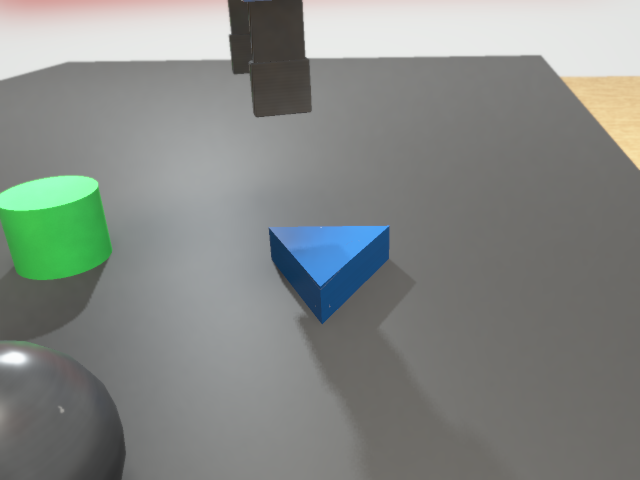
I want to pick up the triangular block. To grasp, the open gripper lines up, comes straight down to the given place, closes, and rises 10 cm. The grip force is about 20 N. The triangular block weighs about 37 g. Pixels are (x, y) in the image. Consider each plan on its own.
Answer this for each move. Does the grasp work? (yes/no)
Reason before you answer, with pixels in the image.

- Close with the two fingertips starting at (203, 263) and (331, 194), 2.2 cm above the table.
Way in: clear.
Between the pads: nothing. They close 0.2 cm short of it.
Answer: no

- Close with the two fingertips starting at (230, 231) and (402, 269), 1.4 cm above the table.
Way in: clear.
The fingers overlap it by 0.5 cm from their tips.
Width at the pads: 5.7 cm
Once gripped, the pads press on it head-on.
Weight: about 37 g
Center of mass: (326, 261), 0.7 cm horizontally from the middle of where it's gripped
The pads can hold that.
Answer: yes
